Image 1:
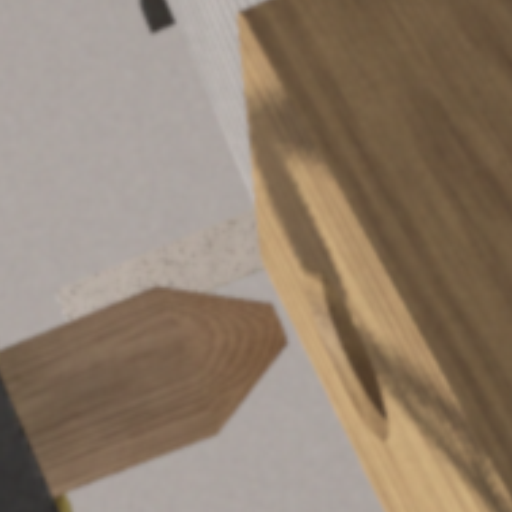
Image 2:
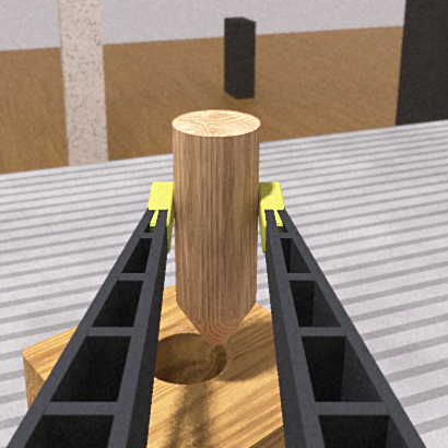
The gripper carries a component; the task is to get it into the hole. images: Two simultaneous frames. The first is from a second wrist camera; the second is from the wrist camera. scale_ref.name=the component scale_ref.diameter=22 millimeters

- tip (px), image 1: (278, 323)
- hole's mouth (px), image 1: (343, 349)
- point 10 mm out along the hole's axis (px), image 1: (275, 375)
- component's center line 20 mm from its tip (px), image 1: (140, 378)
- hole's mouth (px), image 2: (186, 351)
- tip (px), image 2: (216, 338)
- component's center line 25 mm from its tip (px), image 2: (216, 258)
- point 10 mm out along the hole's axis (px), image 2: (185, 321)
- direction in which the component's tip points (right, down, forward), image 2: [0.00, 0.96, 0.29]
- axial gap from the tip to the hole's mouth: 7.7 mm
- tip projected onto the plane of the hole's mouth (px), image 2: (216, 362)
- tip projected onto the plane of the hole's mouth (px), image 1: (334, 301)
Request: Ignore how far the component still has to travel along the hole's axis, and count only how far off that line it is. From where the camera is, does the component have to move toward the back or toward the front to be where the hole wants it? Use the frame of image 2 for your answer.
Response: back
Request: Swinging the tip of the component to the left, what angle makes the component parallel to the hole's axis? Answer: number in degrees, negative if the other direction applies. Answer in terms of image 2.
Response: 0
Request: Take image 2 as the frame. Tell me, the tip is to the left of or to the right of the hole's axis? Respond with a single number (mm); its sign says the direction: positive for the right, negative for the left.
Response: 8.5
